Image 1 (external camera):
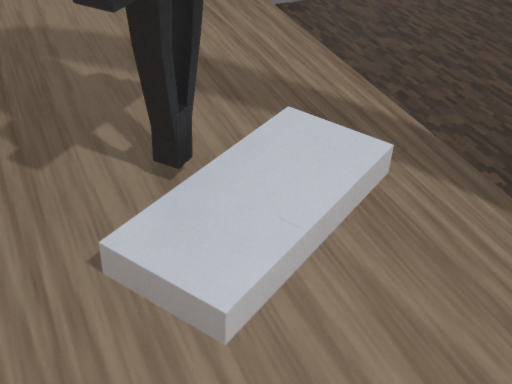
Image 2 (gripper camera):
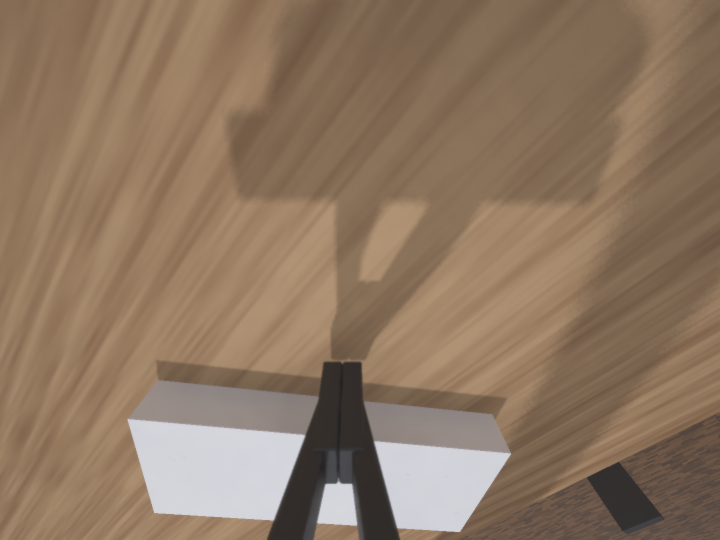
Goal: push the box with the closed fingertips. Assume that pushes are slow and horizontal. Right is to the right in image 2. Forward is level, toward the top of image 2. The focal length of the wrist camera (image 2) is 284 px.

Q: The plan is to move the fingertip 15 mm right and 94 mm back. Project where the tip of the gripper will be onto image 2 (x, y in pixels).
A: [371, 491]

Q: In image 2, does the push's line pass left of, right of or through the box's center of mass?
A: Right of it

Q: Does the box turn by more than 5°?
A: Yes.
